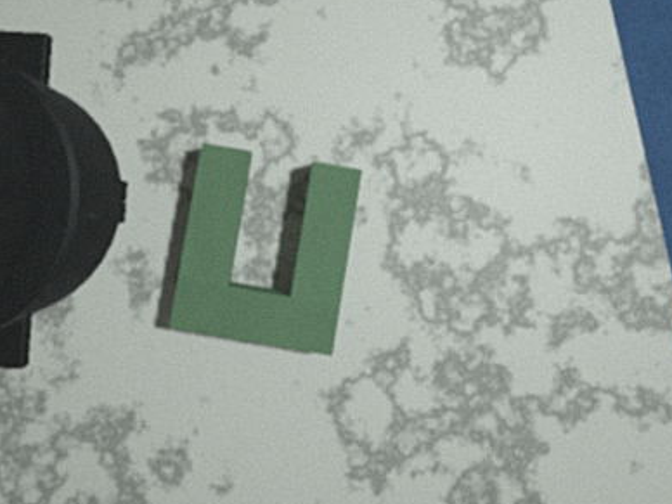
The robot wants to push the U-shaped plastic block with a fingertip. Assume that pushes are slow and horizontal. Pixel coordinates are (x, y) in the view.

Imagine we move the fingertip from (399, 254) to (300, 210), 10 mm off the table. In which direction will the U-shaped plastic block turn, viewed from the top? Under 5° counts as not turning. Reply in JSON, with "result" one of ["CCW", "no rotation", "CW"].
{"result": "CCW"}
